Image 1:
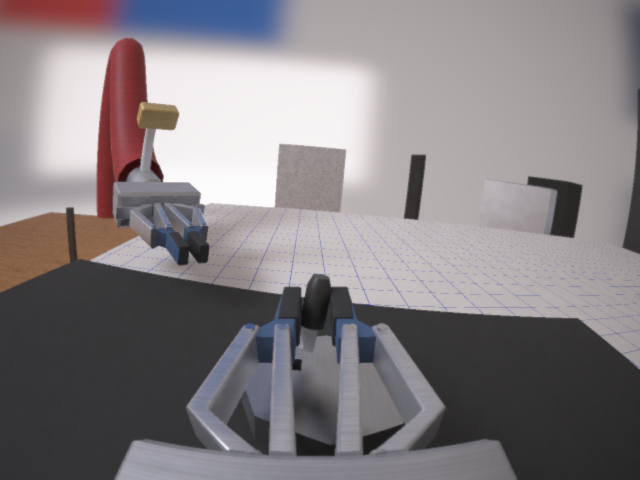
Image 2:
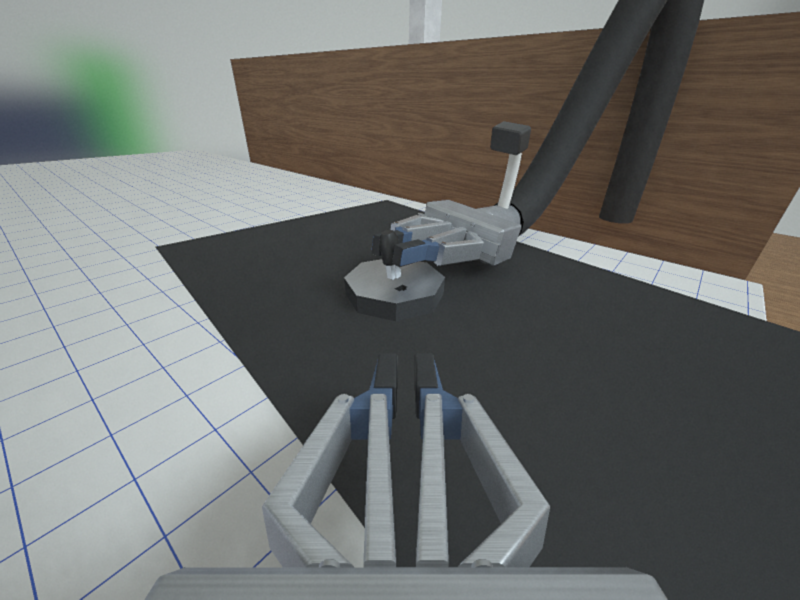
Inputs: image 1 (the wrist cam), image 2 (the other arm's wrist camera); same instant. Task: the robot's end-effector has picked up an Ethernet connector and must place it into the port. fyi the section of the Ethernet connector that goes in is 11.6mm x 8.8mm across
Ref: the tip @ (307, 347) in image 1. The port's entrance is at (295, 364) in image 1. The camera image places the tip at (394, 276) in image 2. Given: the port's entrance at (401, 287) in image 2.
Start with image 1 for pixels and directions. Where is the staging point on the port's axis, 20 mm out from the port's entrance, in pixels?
(297, 336)

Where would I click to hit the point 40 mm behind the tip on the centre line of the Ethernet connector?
(320, 283)

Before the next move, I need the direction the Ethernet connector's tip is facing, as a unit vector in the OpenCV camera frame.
[-0.18, 0.98, 0.11]

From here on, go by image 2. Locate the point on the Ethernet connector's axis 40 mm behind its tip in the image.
(388, 236)

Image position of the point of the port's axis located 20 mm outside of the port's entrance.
(401, 268)

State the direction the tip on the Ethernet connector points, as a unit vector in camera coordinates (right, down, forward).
[0.12, 0.84, 0.53]

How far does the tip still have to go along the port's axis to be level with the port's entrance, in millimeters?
11.1 mm

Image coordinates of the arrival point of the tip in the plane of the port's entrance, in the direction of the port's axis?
(394, 286)

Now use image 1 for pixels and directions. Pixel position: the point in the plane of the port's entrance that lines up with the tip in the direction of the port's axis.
(306, 362)

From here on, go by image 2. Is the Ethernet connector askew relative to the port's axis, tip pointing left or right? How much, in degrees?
right, 8°

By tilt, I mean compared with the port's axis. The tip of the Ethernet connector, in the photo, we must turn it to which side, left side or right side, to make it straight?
left

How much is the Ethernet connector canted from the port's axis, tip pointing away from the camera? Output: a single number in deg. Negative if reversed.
1

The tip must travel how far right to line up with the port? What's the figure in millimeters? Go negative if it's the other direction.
6.4

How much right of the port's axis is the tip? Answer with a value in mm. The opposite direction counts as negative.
-6.4

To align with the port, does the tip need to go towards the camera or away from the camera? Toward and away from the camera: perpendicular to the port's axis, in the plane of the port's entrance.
towards

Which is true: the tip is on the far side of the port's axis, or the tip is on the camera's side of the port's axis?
far side

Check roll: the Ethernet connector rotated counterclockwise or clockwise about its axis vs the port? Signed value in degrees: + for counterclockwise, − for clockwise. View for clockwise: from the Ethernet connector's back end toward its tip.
1

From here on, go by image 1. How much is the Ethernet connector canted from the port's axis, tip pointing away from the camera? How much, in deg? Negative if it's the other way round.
-7
